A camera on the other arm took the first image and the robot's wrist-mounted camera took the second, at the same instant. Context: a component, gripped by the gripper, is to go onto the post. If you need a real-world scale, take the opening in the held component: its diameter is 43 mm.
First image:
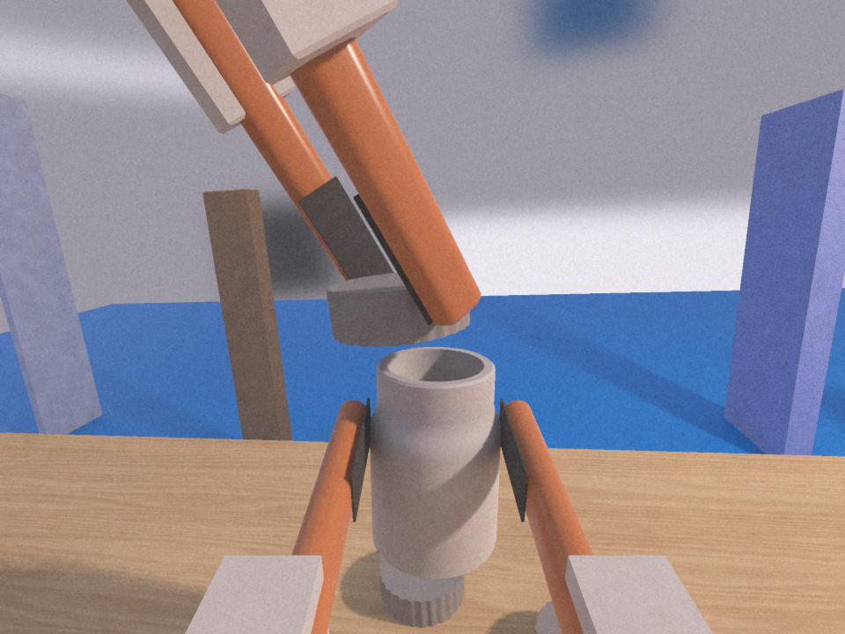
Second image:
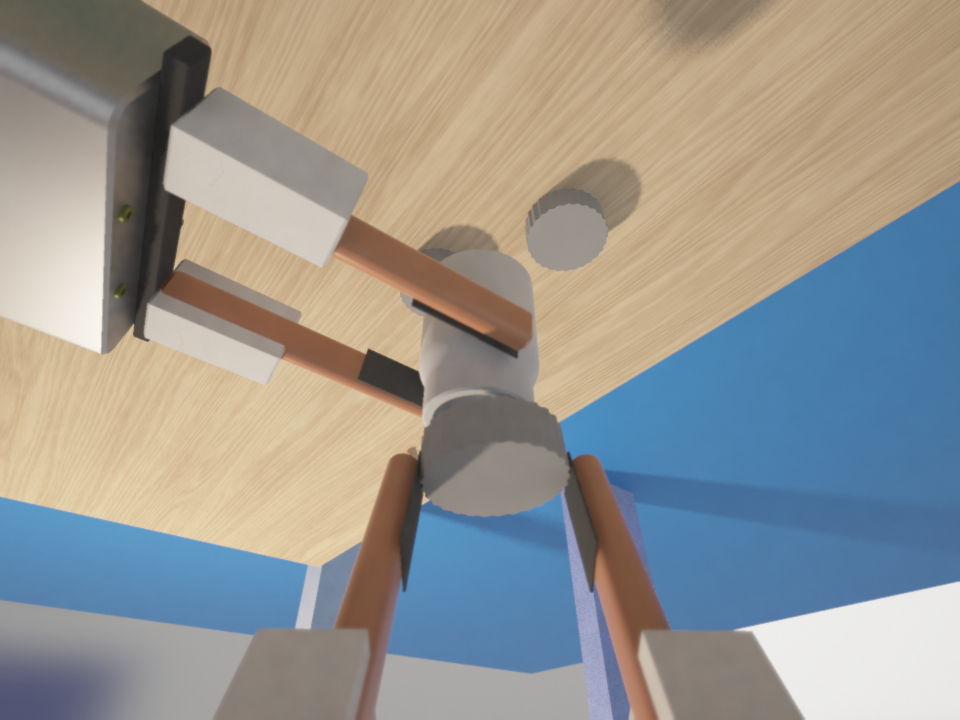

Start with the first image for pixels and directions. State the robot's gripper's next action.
Tilt the component's back end 6 degrees right, pivoting on its leading end. Shift the component 12.0 mm right and 2.0 mm away from the camera. Then slide it straight on.
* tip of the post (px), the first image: (435,363)
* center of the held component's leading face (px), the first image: (401,326)
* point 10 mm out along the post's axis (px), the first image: (435,336)
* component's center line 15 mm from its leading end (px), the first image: (397,284)
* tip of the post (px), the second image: (478,420)
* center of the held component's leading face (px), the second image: (491,439)
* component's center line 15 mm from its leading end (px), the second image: (495,479)
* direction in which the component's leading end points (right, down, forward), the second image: [-0.06, -0.74, 0.67]
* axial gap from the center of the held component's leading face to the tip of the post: 14.3 mm
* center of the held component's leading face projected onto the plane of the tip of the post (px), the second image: (491,404)
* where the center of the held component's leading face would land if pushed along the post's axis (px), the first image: (402,365)

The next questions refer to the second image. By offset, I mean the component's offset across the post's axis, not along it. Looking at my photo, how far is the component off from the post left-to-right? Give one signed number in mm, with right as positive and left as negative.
+4.6 mm

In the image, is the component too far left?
No

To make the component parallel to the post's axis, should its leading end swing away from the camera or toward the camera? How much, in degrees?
toward, 4 degrees

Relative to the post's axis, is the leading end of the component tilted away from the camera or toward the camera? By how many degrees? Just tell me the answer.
away, 4 degrees
